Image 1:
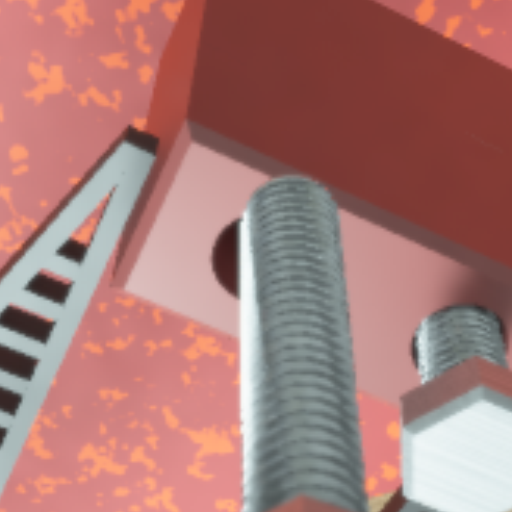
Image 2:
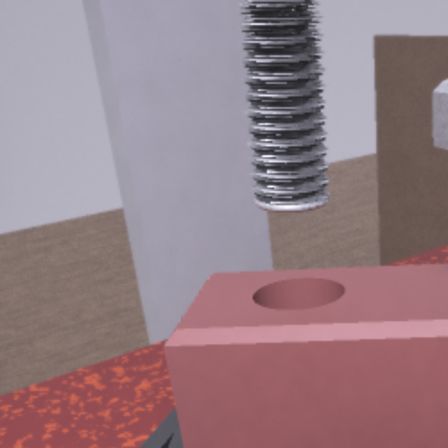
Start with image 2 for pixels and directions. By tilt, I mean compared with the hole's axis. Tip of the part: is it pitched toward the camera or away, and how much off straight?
Away, 1.8°
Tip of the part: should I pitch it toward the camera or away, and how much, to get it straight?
Toward, 1.8°
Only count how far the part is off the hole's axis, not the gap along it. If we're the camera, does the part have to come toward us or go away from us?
toward us
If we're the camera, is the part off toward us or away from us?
away from us
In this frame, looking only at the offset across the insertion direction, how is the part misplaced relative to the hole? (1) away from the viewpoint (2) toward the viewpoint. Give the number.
1
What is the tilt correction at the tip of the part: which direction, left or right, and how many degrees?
Right, 2.4°
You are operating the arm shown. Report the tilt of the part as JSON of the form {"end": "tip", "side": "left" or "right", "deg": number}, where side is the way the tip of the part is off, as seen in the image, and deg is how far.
{"end": "tip", "side": "left", "deg": 2.4}
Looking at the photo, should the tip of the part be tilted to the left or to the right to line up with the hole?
To the right.
